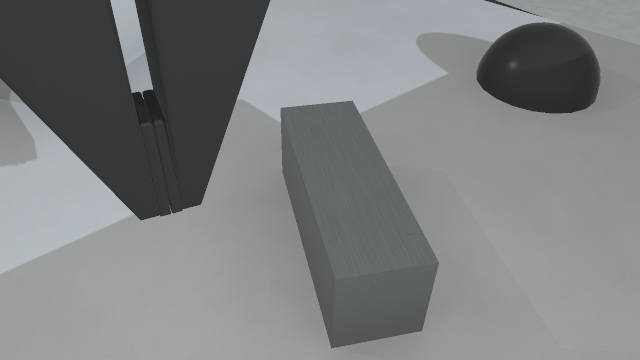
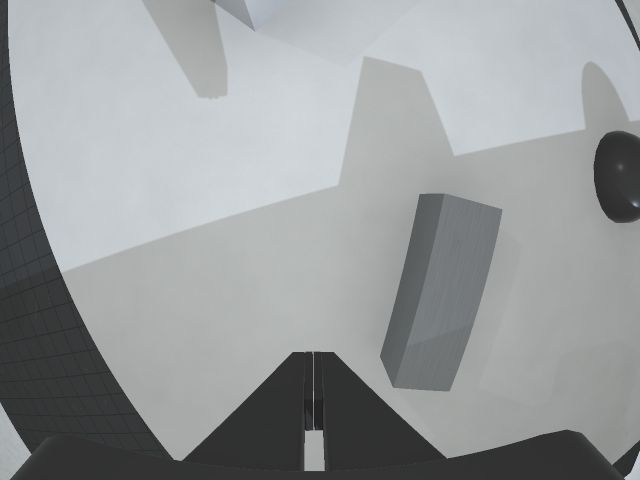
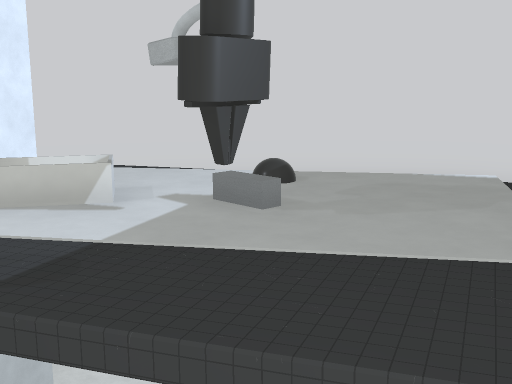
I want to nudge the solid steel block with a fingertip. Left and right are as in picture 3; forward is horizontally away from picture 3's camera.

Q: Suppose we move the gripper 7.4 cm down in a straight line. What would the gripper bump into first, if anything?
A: The table
